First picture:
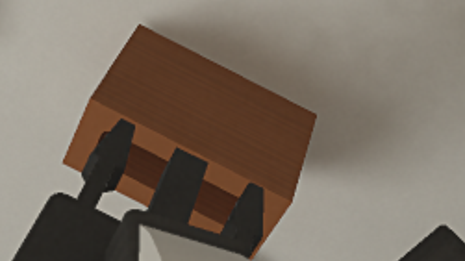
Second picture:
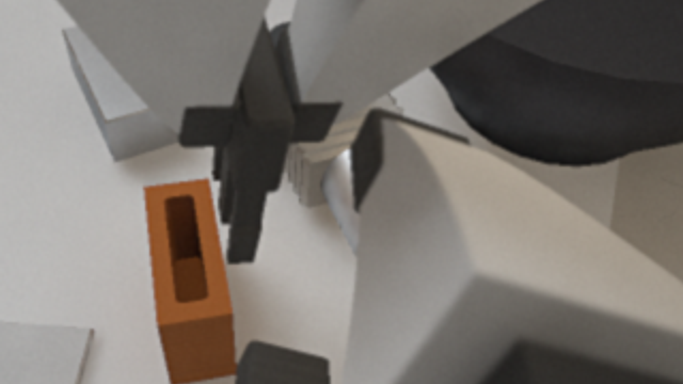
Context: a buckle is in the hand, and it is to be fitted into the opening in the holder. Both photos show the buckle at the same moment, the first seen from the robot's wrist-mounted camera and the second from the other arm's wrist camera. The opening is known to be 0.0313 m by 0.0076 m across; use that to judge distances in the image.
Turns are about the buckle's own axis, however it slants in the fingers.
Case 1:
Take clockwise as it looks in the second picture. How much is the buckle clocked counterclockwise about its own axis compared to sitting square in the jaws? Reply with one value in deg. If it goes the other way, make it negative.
0
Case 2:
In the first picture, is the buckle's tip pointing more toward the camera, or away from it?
away
